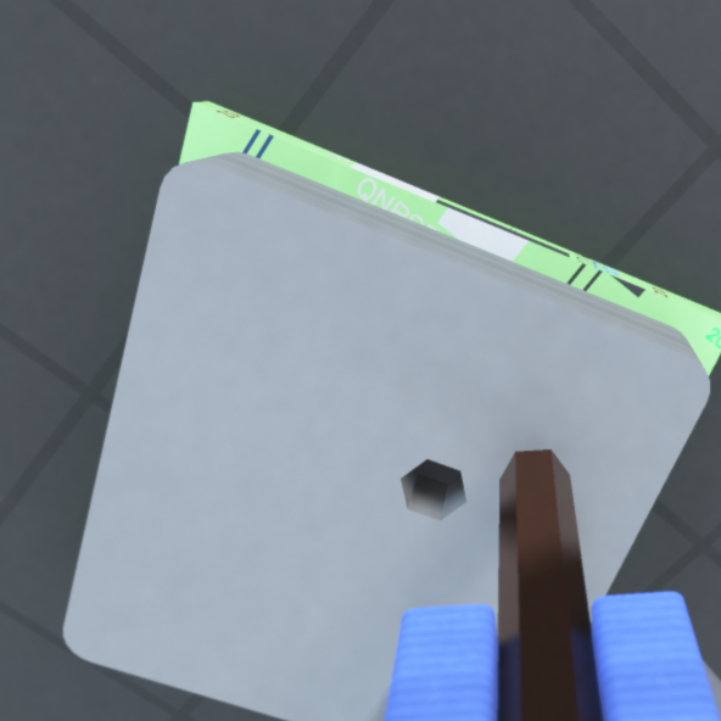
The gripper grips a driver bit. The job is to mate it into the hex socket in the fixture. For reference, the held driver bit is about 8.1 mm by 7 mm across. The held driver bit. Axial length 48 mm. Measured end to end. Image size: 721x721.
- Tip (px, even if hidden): (534, 475)
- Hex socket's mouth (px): (433, 490)
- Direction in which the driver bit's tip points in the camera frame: [-0.04, -0.46, 0.89]
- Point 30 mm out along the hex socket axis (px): (394, 652)
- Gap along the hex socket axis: 2.3 mm
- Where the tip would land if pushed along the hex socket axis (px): (534, 466)
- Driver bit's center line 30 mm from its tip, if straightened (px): (536, 639)
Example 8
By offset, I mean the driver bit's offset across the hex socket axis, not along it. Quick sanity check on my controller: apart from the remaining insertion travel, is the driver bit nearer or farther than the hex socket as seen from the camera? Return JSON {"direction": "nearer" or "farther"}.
{"direction": "nearer"}
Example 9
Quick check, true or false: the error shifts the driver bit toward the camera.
True
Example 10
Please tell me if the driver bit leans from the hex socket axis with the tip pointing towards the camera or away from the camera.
Towards
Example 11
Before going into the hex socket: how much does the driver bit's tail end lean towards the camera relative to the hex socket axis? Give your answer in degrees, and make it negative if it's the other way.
-4
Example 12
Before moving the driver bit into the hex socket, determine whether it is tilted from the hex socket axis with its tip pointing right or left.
Left
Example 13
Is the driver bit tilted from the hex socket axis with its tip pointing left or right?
Left
